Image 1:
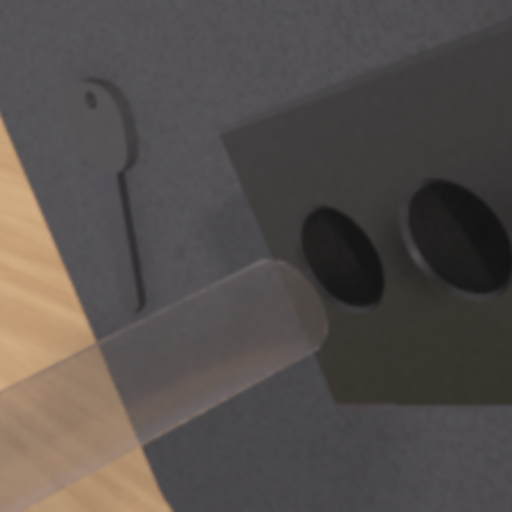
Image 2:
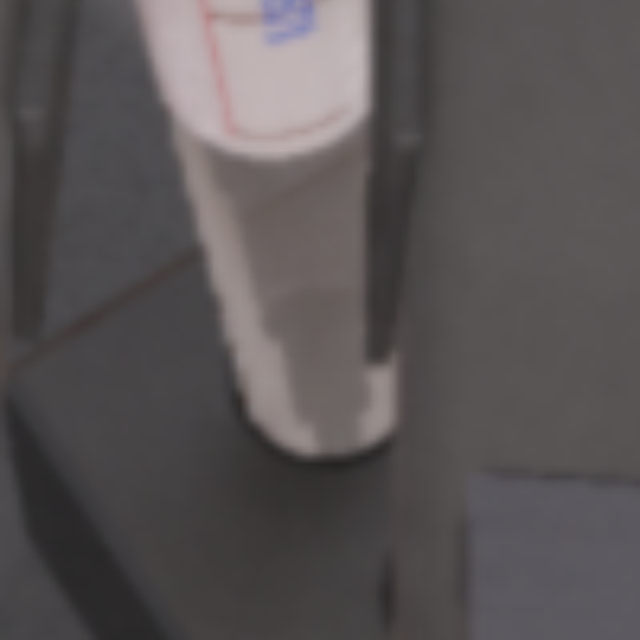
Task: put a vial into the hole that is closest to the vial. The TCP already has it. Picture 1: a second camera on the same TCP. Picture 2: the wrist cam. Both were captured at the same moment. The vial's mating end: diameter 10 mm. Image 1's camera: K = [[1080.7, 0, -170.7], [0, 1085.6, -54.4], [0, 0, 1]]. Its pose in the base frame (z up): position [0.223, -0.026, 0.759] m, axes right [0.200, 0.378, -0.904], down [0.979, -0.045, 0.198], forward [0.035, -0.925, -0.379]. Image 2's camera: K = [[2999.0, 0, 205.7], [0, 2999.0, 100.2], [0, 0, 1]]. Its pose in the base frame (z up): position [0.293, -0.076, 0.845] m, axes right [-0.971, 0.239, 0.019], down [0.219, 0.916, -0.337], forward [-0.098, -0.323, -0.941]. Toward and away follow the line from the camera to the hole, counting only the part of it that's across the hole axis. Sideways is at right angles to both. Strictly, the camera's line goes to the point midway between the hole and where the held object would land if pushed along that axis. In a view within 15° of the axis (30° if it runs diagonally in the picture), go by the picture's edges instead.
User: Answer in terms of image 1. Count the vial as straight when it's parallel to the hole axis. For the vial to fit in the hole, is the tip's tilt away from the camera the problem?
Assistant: No

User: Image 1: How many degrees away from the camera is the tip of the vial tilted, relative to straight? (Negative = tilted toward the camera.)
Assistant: -5°

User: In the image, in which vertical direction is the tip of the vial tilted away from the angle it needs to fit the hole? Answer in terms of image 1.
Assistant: Up

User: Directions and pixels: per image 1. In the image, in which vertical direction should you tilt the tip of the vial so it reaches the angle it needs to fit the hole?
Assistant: Down

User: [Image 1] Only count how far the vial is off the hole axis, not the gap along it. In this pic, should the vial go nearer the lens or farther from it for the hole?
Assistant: Farther

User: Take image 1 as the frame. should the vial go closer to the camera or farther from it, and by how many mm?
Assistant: farther from the camera, 1.6 mm

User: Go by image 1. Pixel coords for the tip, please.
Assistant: (293, 301)

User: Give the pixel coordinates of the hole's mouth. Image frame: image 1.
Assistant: (337, 259)

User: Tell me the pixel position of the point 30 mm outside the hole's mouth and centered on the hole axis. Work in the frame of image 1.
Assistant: (120, 351)

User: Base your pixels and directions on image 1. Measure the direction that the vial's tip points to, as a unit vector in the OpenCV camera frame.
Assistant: [0.90, -0.29, 0.32]

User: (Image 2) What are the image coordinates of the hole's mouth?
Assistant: (326, 371)

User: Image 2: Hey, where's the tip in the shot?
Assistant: (327, 375)

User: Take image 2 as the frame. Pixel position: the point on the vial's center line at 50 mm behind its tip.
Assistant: (271, 38)

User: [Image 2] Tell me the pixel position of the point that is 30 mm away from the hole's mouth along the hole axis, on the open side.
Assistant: (360, 223)

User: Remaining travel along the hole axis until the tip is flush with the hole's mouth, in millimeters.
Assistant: 9.3 mm

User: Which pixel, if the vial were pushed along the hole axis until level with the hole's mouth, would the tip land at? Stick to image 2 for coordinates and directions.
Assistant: (318, 414)

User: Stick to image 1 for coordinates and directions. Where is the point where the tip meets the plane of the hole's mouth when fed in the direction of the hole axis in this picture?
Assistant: (357, 273)

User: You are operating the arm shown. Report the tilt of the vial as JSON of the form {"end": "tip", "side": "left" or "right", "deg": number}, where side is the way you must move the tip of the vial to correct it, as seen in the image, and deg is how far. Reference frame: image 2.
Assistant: {"end": "tip", "side": "left", "deg": 6}

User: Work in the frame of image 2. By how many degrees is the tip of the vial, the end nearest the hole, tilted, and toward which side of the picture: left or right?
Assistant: 6° to the right
